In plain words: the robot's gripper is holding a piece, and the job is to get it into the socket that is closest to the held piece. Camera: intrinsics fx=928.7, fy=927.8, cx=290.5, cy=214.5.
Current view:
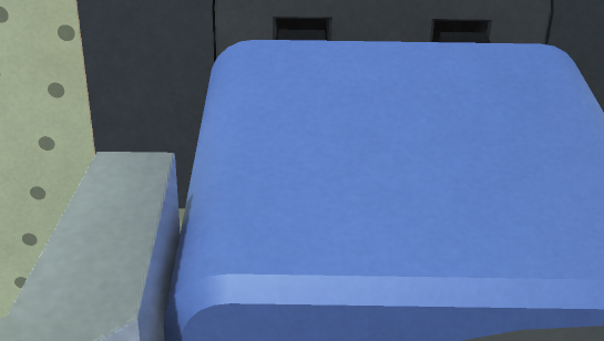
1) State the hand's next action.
It's lined up and straight, so guide it straight in.

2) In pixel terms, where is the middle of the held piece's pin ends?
(381, 43)

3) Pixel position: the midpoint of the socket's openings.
(380, 38)

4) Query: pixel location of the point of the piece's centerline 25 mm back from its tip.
(396, 130)

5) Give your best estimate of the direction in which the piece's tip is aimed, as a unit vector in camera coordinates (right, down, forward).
[0.01, -0.56, 0.83]

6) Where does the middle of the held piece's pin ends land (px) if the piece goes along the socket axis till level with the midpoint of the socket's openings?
(380, 37)
